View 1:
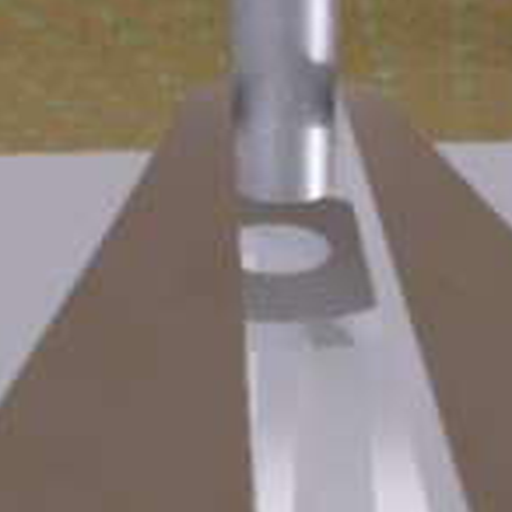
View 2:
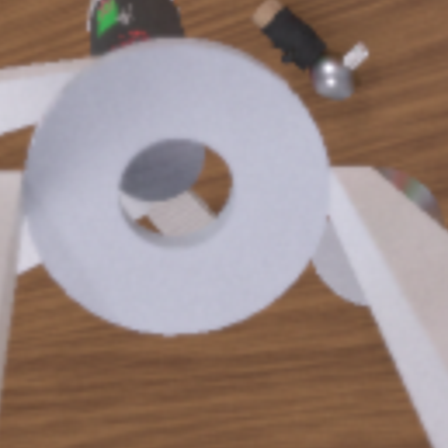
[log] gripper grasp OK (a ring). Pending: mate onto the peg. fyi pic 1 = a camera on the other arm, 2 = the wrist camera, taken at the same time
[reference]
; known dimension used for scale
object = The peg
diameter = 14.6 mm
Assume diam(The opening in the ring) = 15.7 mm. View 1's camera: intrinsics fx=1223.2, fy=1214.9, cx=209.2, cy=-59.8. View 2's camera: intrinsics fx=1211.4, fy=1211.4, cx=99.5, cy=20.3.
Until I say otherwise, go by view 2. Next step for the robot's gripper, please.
Move the ring 2.2 mm to the left. Then slide it straight on.
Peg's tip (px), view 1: x=280, y=181
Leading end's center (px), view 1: x=275, y=247
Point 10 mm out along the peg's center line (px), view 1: x=280, y=248
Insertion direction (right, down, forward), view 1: [0.00, -0.98, -0.20]
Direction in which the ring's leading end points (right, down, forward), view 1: [0.00, -0.98, -0.20]
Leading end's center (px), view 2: x=174, y=182
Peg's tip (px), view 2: x=154, y=155
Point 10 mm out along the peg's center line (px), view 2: x=157, y=180
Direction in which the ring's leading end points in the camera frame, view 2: [-0.01, -0.23, 0.97]
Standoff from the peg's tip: 11.0 mm
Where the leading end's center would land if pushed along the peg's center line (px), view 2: x=169, y=154
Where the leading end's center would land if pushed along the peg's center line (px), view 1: x=275, y=175
